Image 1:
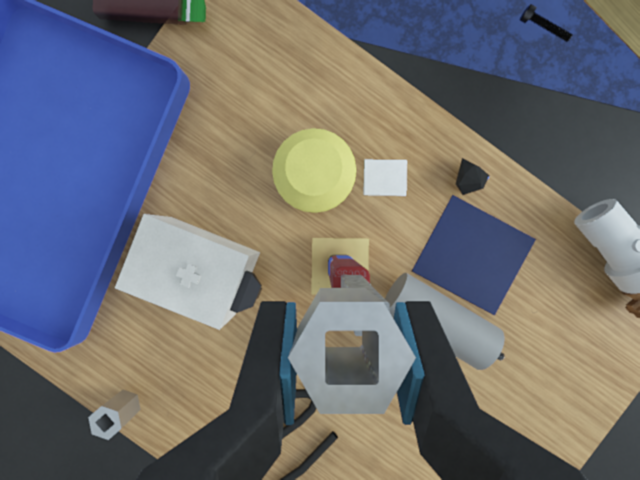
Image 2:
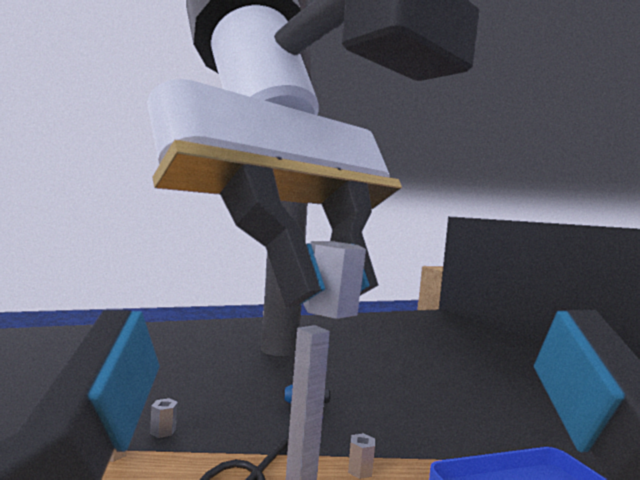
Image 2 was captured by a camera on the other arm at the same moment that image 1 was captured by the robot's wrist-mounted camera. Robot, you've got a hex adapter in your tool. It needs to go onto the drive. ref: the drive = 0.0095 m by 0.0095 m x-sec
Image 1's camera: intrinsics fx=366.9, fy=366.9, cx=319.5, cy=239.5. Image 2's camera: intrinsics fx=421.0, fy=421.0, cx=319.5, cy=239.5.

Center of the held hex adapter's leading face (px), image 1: (342,327)
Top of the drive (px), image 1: (371,319)
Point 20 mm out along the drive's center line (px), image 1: (384,340)
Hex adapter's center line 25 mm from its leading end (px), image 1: (350,354)
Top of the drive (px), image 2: (313,329)
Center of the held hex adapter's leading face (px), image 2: (329,310)
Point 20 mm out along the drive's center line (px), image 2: (317,279)
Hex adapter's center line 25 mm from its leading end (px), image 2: (337,250)
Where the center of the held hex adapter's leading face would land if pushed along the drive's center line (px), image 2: (328,326)
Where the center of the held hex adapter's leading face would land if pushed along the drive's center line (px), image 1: (341,321)

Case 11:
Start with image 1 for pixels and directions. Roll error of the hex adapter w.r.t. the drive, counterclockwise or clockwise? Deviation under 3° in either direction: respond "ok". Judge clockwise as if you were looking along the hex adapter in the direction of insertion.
ok

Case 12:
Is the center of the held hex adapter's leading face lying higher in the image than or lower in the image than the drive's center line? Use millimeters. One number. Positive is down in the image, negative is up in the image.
0.6

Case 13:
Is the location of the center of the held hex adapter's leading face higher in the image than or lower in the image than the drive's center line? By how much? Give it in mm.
Lower, 0.6 mm

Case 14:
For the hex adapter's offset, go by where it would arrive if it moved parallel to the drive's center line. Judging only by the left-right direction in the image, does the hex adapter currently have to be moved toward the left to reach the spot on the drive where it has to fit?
No

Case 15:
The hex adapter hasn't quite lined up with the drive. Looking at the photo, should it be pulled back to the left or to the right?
It should be pulled back to the right.

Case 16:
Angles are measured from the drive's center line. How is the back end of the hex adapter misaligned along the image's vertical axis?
Tilted up

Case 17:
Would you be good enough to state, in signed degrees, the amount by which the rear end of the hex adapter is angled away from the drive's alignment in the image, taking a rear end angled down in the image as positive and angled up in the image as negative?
-3°

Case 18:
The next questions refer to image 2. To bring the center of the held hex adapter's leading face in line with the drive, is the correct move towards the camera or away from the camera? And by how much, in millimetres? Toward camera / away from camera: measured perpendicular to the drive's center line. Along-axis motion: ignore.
Towards, 6.2 mm

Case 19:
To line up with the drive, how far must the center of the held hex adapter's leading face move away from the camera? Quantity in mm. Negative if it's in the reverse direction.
-6.2
